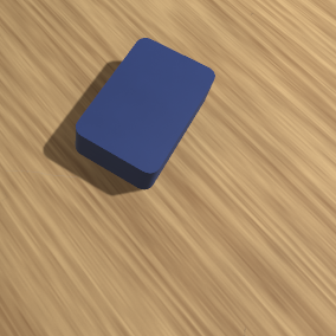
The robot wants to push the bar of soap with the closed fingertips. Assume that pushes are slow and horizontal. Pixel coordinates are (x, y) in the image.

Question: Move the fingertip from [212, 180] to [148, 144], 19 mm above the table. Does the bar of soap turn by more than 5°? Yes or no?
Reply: Yes
